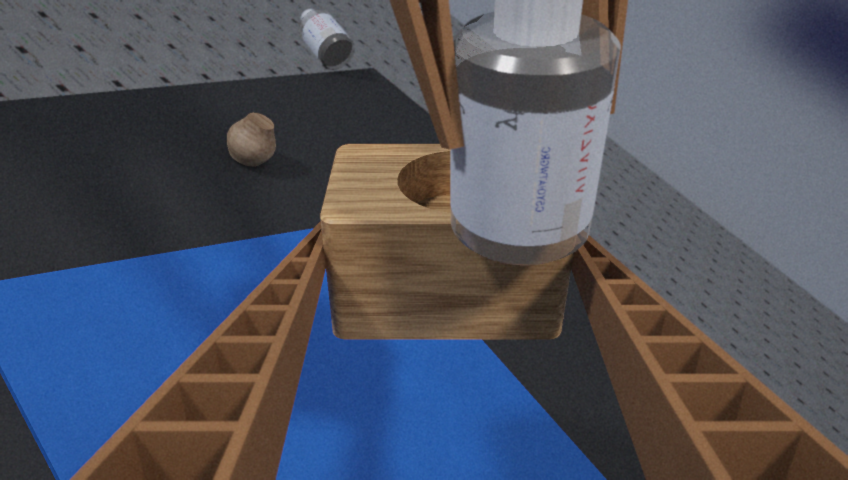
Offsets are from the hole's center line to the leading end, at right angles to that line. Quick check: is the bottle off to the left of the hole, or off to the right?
It's off to the right.
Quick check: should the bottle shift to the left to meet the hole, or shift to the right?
It should shift to the left.
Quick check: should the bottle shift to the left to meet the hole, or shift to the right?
It should shift to the left.
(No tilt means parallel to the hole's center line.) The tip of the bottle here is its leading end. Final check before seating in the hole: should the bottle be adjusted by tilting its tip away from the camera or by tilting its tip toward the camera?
It should be adjusted by tilting its tip 3° toward the camera.
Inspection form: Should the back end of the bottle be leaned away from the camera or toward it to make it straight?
The back end should be leaned 3° away from the camera.
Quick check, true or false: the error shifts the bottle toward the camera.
True
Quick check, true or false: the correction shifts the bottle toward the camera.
False
